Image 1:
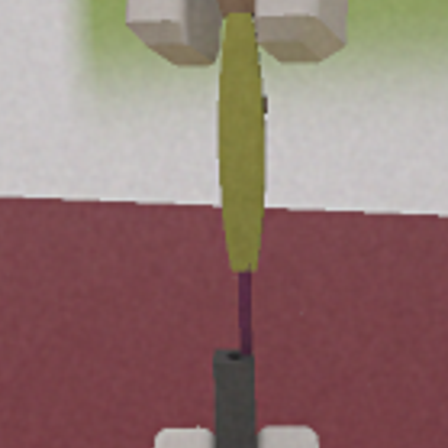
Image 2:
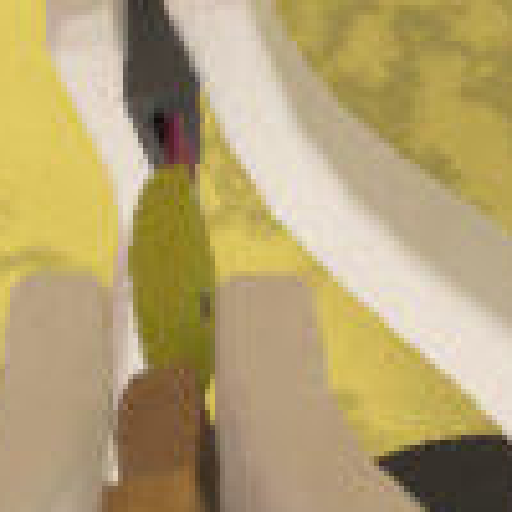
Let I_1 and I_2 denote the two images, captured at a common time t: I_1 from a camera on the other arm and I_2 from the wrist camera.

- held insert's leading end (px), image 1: (246, 353)
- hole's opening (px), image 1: (233, 356)
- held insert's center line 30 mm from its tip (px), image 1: (241, 70)
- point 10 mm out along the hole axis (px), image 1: (231, 262)
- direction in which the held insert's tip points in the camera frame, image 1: [0.02, 1.00, 0.02]
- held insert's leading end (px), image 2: (179, 133)
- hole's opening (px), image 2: (162, 132)
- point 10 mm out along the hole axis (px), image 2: (162, 202)
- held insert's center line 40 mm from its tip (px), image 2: (171, 427)
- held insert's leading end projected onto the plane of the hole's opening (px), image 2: (179, 131)
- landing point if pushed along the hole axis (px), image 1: (246, 356)
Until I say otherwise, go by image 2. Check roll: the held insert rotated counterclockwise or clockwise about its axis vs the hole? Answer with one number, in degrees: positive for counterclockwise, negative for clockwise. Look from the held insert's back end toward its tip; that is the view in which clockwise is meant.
-3
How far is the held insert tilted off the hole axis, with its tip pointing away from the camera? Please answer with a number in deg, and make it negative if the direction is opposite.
4
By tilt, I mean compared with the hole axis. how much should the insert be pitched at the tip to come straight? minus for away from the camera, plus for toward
+4°
